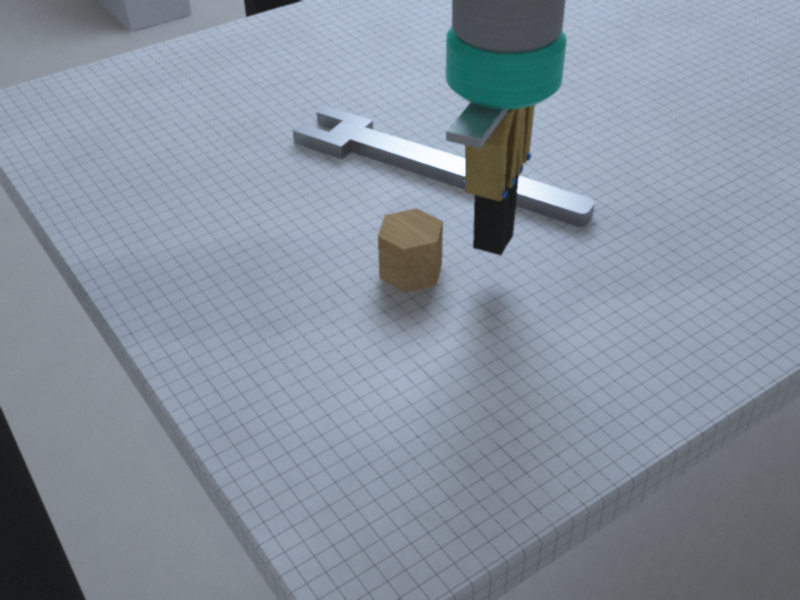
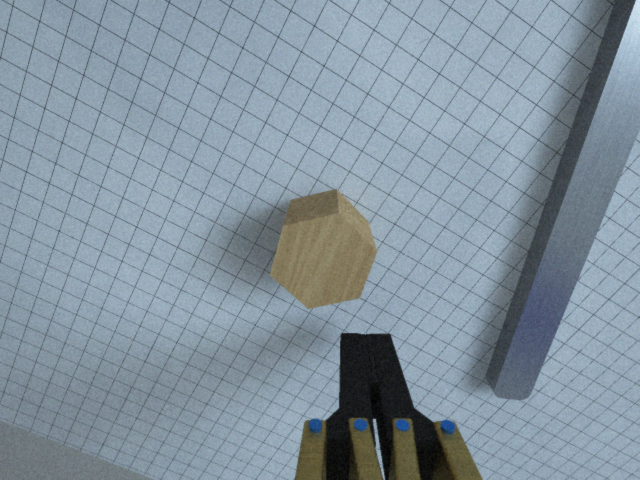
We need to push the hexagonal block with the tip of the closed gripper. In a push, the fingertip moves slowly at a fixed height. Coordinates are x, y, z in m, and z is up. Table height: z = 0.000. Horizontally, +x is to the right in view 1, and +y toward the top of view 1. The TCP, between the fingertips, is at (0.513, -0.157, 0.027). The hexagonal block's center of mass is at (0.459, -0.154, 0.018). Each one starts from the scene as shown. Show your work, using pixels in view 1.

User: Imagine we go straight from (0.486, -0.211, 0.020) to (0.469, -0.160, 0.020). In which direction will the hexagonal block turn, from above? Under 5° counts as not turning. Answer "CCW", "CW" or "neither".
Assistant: Center of mass: (410, 250)
Path: (455, 304) to (425, 253)
Looking along the push, its line passes 0.007 m right of the center of mass.
Pushing on the right turns it counterclockwise.
Answer: CCW

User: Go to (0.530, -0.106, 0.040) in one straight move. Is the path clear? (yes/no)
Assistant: Path of the gripper's tip: (493, 241) to (513, 180)
Height above the table: 0.027 m to 0.040 m
Nothing is in the way.
Answer: yes

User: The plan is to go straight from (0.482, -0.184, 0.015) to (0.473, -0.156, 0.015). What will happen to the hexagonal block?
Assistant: Center of mass: (410, 250)
Path: (447, 282) to (431, 255)
Looking along the push, its line passes 0.012 m right of the center of mass.
Pushing on the right turns it counterclockwise.
Answer: It slides, and turns counterclockwise by about 40° (seen from above).
